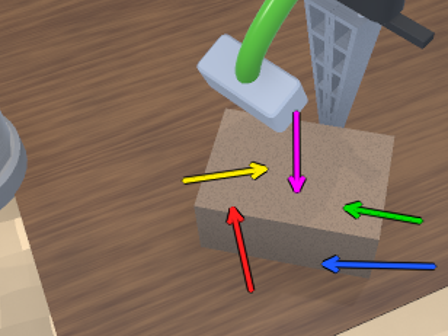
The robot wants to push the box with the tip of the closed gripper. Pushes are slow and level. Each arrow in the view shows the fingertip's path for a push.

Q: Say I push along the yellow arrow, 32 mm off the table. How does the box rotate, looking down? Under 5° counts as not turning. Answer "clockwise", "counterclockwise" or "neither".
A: clockwise
